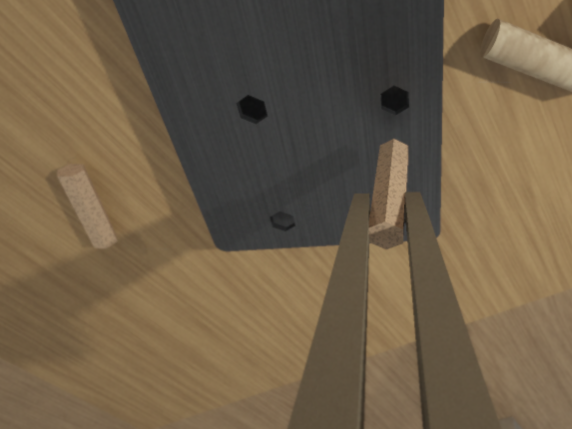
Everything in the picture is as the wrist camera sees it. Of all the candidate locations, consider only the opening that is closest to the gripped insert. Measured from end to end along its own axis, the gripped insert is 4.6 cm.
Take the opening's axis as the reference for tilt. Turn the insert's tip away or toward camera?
away
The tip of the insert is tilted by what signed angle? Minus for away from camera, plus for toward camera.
+2°
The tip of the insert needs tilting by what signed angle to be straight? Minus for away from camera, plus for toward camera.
-2°
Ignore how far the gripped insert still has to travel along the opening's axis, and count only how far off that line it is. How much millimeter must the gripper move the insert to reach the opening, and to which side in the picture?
2 mm to the right
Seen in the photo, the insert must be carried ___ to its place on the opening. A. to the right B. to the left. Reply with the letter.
A
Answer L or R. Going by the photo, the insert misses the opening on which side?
L
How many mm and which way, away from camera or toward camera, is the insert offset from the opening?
14 mm away from the camera.
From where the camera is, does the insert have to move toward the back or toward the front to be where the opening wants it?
front
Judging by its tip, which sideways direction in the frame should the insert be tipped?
Left
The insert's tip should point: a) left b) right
a
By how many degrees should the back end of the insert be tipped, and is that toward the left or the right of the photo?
5°, toward the right.
